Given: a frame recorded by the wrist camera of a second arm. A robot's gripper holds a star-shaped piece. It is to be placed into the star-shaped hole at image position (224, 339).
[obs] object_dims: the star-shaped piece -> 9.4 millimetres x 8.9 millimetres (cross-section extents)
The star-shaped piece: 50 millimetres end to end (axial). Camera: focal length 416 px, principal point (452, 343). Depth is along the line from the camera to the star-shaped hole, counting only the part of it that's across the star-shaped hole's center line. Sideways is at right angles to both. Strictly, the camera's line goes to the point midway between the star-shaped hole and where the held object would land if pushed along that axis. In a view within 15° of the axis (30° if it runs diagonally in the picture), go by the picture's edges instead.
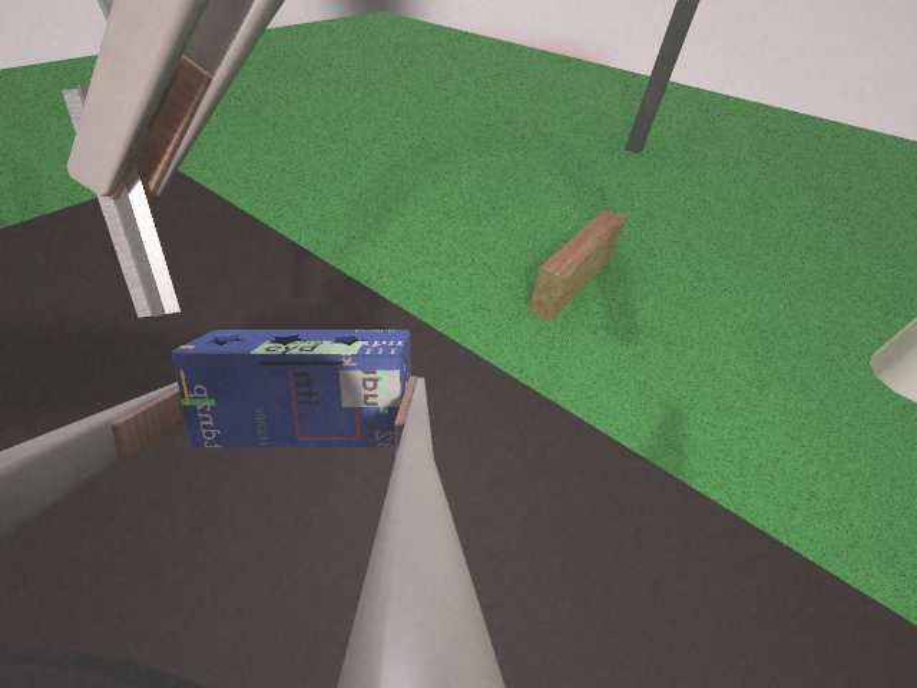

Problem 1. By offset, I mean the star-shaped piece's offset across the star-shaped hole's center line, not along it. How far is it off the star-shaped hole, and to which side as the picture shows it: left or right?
13.2 mm to the left
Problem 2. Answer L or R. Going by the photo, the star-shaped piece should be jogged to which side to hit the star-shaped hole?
R
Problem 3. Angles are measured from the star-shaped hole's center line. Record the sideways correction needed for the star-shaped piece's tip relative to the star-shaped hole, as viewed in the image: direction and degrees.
Left, 5°
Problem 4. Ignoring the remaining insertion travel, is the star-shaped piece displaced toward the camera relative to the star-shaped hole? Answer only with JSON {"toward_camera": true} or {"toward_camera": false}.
{"toward_camera": true}
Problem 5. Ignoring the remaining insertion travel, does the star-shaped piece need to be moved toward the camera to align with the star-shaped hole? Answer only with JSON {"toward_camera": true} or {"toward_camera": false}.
{"toward_camera": false}
